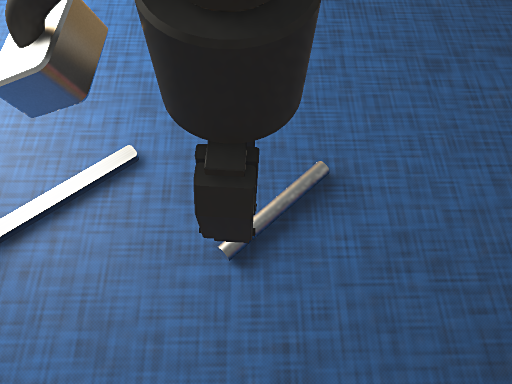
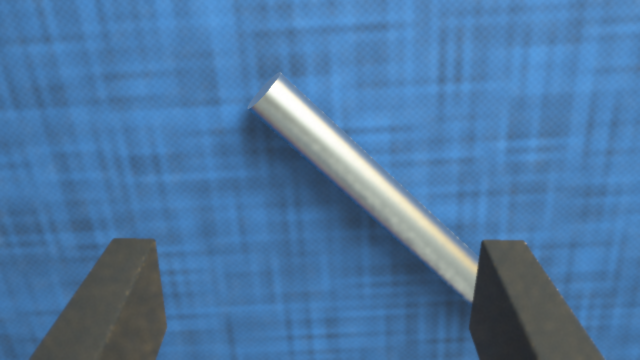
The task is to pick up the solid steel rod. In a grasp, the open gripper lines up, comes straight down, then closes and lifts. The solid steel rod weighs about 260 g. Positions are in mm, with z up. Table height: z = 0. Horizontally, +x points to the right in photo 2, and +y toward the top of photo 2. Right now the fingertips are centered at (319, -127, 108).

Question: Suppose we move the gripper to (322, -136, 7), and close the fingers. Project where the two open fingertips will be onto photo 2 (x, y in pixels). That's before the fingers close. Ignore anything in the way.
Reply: (235, 143) and (414, 144)

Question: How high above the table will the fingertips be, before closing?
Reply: 7 mm

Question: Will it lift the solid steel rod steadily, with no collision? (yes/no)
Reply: yes
